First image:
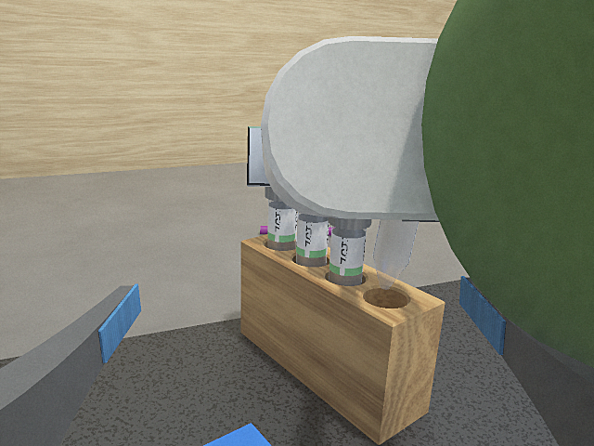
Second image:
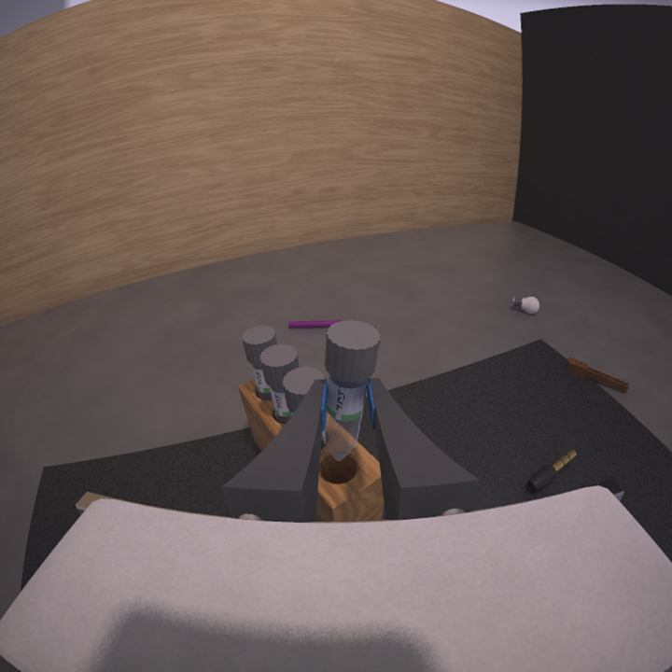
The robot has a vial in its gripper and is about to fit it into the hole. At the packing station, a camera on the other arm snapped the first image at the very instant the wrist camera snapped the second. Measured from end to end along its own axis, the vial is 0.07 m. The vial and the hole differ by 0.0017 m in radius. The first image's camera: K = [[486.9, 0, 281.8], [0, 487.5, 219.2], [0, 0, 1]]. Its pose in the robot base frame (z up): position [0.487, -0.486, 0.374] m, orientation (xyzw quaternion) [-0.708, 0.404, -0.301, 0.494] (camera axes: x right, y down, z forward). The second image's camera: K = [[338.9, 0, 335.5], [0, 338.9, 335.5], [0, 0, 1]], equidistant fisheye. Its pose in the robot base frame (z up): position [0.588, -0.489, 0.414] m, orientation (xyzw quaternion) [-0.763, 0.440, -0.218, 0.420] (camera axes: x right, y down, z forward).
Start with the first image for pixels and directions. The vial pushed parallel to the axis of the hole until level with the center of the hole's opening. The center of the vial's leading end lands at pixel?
(383, 291)
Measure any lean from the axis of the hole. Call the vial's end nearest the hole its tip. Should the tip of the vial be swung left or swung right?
It should be swung right.
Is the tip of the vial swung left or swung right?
It's swung left.
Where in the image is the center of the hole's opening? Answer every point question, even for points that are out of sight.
(385, 296)
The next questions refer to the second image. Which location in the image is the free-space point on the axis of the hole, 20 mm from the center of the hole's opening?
(336, 441)
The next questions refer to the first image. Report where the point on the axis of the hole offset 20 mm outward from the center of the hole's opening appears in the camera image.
(390, 251)
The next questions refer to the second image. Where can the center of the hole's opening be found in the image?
(338, 466)
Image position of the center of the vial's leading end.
(338, 457)
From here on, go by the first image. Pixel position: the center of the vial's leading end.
(384, 287)
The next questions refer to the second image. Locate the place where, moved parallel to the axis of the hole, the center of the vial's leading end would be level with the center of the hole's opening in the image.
(338, 460)
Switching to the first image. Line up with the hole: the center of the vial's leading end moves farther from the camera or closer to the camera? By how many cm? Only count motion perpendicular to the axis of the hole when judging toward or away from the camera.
Closer, 0.4 cm
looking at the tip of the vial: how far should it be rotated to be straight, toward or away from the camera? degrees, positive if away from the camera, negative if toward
+2°
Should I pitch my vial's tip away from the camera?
Yes.
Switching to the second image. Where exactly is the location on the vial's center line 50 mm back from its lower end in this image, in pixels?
(348, 379)
